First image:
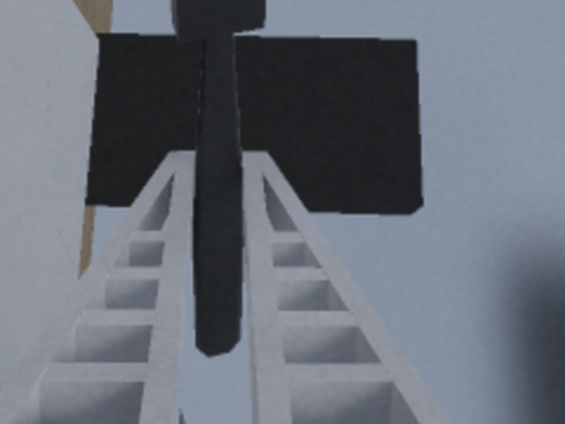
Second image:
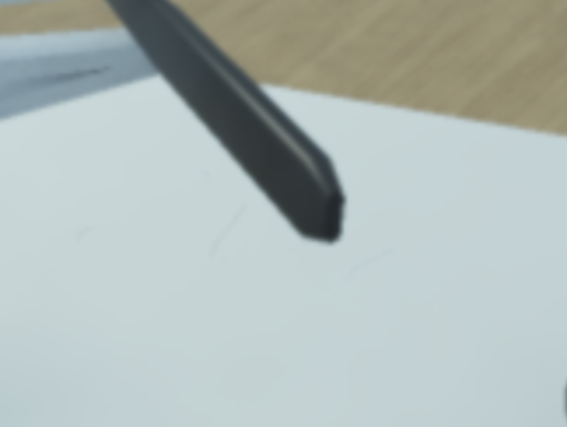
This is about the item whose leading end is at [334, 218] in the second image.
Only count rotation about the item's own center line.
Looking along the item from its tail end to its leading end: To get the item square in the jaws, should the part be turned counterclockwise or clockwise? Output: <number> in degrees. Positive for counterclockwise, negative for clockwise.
-14.3
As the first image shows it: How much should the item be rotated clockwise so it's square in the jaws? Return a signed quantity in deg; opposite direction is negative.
14.3
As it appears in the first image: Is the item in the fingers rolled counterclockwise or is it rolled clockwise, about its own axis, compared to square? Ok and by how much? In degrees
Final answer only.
Counterclockwise, 14.3 degrees
